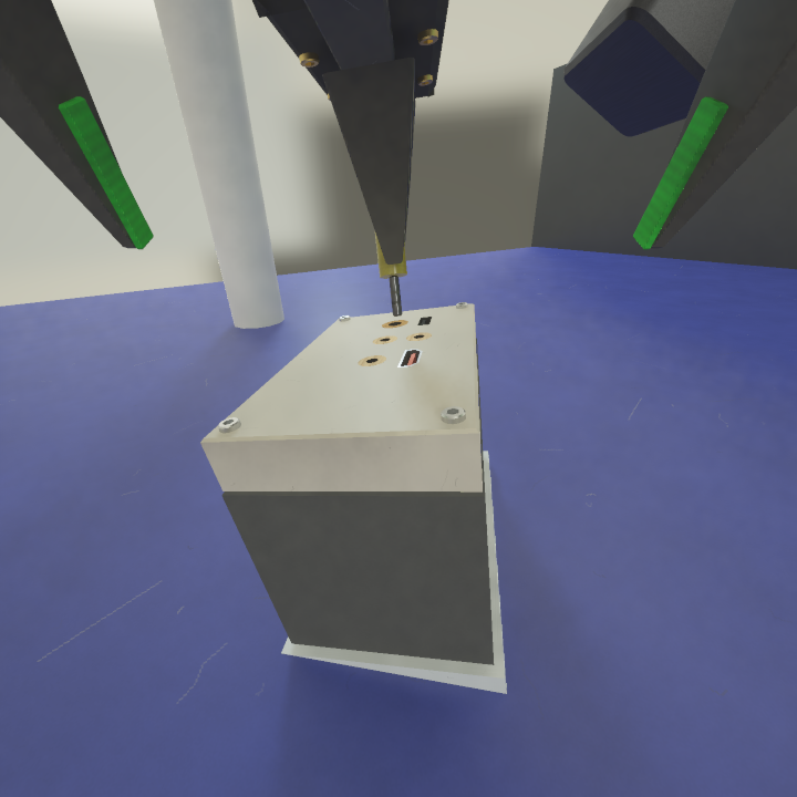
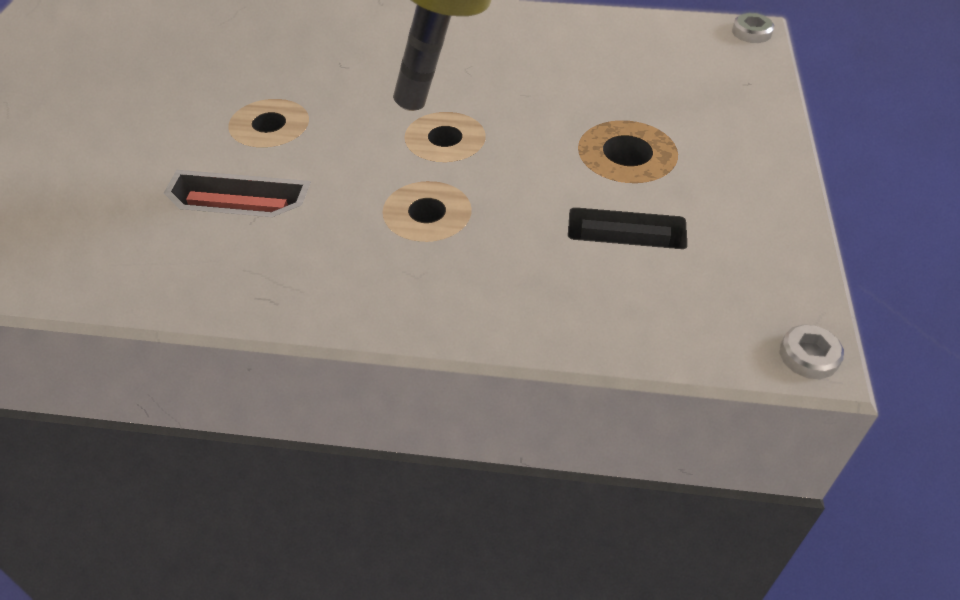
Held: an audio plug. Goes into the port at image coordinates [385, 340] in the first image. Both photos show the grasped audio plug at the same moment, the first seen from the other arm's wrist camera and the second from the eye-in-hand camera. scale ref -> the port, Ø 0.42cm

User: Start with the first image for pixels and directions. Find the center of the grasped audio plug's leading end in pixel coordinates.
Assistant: (397, 316)

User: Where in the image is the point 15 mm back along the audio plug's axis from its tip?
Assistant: (393, 273)

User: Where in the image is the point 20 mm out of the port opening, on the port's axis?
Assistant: (376, 286)

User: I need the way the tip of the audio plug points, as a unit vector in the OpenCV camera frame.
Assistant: [0.11, 0.98, 0.19]

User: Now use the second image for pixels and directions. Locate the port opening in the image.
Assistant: (445, 136)

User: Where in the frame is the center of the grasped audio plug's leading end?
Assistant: (408, 103)

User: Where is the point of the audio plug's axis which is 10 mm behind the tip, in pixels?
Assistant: (430, 21)

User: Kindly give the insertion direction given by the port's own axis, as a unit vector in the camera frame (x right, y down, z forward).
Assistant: [0.00, 0.66, 0.75]

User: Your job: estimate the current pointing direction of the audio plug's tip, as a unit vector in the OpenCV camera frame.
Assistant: [-0.28, 0.61, 0.74]

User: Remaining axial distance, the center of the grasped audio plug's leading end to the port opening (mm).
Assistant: 9.3 mm

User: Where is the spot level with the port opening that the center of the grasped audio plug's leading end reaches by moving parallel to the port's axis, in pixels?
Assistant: (413, 171)

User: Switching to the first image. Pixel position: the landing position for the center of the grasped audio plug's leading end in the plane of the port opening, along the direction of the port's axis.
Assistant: (401, 340)

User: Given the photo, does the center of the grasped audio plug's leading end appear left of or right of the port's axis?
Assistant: Right

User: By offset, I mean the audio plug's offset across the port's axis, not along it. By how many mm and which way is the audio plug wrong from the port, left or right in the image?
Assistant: 6.1 mm right

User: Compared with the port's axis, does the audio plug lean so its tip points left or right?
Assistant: Left

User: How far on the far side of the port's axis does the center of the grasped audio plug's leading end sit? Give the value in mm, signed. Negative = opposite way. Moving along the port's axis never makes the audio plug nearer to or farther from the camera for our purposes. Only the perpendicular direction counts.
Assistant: -4.2

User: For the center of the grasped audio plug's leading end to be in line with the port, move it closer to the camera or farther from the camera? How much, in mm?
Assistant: Farther, 4.2 mm

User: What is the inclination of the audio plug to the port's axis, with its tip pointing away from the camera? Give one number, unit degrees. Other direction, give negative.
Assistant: -16

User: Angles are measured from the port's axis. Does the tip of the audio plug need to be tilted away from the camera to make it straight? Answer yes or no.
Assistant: yes

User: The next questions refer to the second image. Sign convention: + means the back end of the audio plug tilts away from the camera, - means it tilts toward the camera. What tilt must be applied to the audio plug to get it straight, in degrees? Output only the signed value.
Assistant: +3
